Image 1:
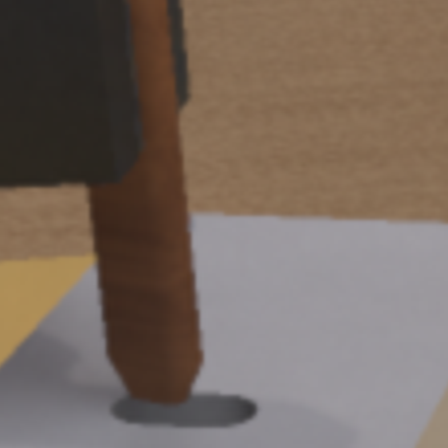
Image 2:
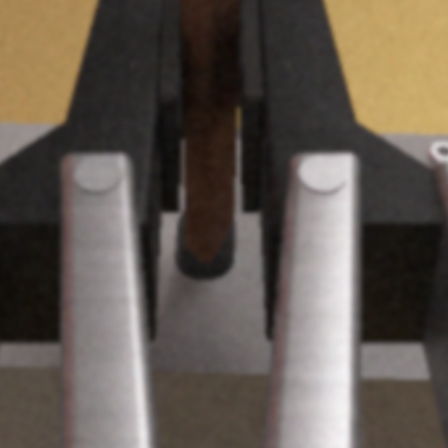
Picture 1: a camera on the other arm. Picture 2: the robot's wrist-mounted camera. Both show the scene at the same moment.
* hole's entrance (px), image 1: (183, 409)
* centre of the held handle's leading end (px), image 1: (159, 396)
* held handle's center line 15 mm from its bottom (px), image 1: (142, 249)
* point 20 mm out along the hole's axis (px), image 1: (172, 212)
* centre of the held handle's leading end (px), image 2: (210, 245)
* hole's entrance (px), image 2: (205, 241)
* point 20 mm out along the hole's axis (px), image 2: (205, 135)
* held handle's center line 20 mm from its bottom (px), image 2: (210, 143)
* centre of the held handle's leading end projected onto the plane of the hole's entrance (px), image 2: (210, 252)
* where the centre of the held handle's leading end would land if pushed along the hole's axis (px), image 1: (160, 411)

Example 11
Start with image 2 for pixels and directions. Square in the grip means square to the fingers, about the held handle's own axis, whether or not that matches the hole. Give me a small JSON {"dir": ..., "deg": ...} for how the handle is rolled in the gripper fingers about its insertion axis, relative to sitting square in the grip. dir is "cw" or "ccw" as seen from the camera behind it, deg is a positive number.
{"dir": "cw", "deg": 24}

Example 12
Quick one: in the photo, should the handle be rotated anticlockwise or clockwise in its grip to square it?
It should be rotated anticlockwise in its grip.

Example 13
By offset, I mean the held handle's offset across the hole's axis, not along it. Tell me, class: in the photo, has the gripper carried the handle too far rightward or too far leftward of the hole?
It has carried it too far rightward.

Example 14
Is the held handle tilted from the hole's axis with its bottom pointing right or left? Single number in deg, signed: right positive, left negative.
0

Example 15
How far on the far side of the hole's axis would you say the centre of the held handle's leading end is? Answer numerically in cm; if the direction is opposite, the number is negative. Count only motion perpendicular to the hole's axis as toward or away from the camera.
-0.22

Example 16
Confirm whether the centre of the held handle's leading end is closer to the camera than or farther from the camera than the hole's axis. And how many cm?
0.22 cm closer

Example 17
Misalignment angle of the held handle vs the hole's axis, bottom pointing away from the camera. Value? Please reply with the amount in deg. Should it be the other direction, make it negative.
3

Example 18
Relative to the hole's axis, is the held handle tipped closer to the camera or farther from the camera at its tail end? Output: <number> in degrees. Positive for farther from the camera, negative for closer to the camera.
-3

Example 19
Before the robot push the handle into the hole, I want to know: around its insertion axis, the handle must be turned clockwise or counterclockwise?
Counterclockwise

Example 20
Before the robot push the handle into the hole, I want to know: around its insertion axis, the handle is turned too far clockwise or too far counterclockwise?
Too far clockwise

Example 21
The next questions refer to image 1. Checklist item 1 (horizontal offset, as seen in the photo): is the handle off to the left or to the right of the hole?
Left
